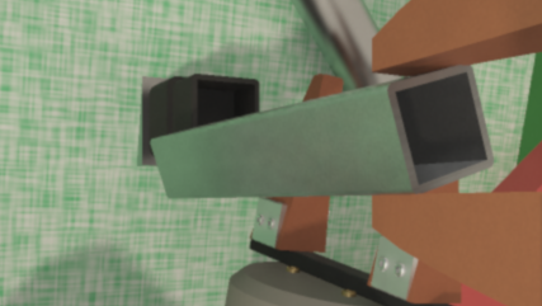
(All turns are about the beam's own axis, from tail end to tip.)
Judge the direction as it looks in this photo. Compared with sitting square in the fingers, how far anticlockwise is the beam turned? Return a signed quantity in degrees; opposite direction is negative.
17
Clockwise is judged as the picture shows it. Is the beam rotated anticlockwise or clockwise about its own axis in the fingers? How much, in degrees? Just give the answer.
Anticlockwise, 17°
